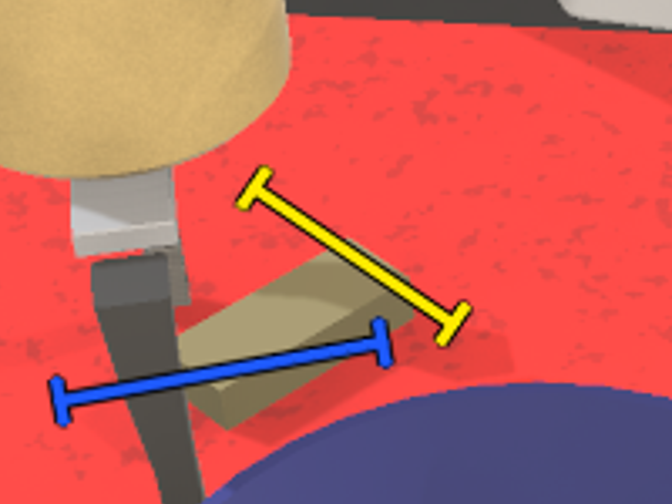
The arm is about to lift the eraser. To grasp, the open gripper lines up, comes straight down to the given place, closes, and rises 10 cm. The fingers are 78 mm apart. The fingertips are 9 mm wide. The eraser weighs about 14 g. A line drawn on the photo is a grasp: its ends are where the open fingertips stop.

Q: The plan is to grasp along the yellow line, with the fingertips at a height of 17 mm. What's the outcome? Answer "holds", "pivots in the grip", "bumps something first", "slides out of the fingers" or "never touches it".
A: never touches it
